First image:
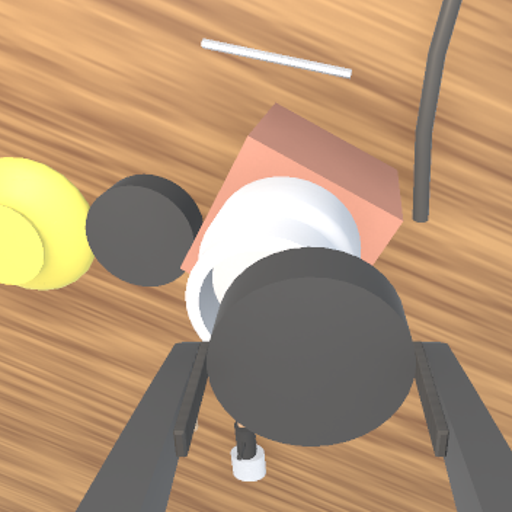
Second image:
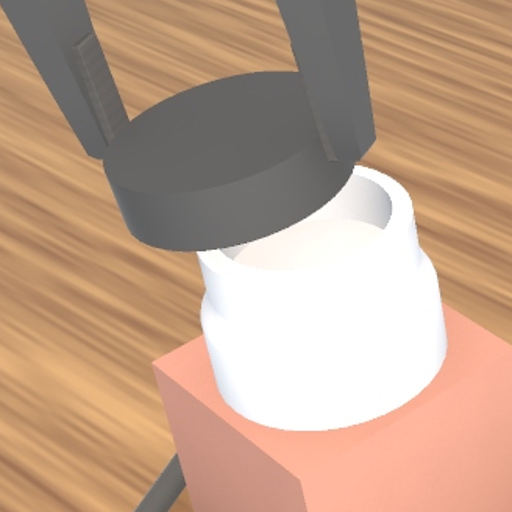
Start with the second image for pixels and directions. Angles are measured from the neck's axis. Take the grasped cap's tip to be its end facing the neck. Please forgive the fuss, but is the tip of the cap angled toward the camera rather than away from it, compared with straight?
Yes
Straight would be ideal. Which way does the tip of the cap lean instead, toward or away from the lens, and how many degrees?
Toward the lens, 3.6°
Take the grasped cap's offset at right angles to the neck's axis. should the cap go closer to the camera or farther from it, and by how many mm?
closer to the camera, 7.9 mm
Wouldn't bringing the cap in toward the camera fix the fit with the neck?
Yes
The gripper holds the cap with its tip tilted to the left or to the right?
The tip is tilted to the right.
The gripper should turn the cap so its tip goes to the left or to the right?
So the tip goes to the left.
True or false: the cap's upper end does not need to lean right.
false
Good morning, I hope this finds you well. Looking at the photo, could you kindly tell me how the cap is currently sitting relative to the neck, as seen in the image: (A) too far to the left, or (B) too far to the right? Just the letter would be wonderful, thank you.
A
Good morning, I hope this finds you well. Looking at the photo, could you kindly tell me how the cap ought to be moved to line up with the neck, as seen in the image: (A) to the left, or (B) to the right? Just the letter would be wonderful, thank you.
B
